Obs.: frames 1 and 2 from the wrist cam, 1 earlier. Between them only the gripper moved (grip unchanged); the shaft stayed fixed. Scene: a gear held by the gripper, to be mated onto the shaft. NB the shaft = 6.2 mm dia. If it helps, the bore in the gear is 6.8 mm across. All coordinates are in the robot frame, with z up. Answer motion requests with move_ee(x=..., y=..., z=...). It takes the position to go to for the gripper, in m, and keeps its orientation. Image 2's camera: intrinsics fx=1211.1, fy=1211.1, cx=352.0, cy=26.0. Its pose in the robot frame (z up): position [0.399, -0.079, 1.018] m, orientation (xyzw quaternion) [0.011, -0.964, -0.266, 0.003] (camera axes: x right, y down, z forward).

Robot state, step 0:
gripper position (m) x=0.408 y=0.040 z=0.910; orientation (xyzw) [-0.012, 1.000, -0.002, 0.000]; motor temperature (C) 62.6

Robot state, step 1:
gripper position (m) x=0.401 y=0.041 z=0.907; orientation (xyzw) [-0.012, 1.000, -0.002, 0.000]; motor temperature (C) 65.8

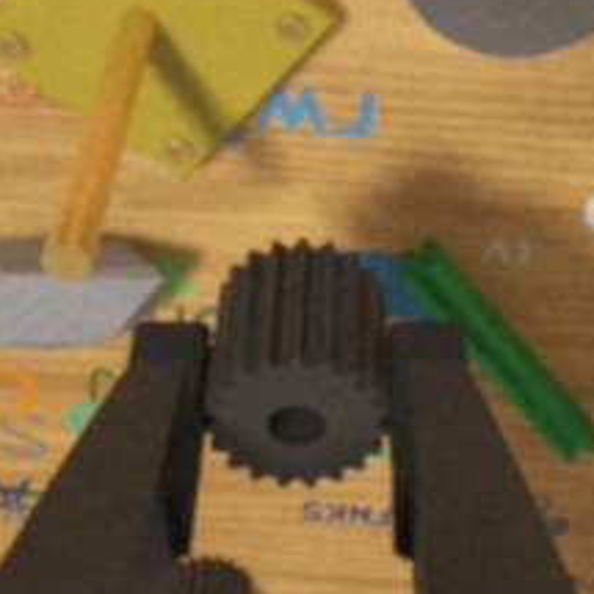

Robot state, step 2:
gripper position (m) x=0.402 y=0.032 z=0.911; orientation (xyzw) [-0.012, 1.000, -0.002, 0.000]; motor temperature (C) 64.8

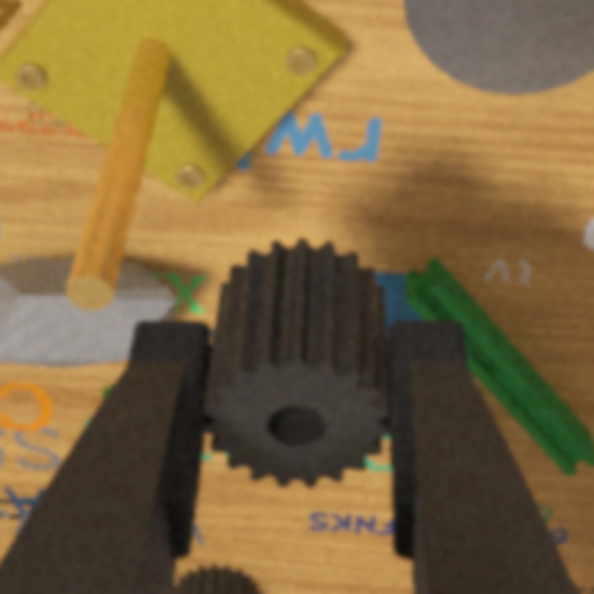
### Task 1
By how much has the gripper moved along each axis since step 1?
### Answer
x=0.001 y=-0.009 z=0.004
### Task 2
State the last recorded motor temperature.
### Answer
64.8 C
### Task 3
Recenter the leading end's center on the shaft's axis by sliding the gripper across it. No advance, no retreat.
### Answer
move_ee(x=0.430, y=0.035, z=0.911)
